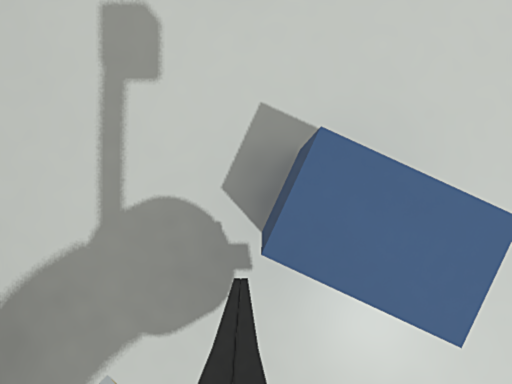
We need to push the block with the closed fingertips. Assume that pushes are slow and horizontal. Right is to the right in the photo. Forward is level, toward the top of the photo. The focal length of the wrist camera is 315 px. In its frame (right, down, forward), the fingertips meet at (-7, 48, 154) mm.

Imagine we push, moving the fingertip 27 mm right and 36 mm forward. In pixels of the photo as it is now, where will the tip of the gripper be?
(297, 216)

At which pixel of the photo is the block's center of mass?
(363, 227)

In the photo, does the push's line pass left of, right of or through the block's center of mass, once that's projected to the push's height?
Left of it

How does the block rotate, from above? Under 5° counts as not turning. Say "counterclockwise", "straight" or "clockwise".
clockwise
